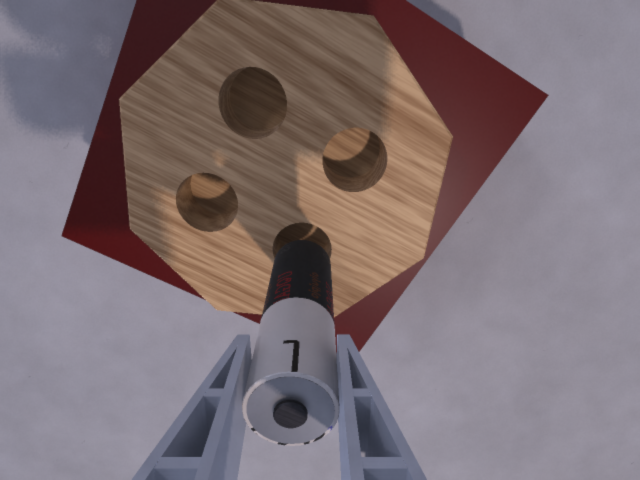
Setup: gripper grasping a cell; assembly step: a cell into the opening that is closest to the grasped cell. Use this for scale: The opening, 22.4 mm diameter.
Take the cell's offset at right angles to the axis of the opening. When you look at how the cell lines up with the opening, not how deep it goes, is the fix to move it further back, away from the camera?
No

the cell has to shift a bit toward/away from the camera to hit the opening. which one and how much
toward, 3.4 mm

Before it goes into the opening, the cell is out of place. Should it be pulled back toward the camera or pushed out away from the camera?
Pulled back
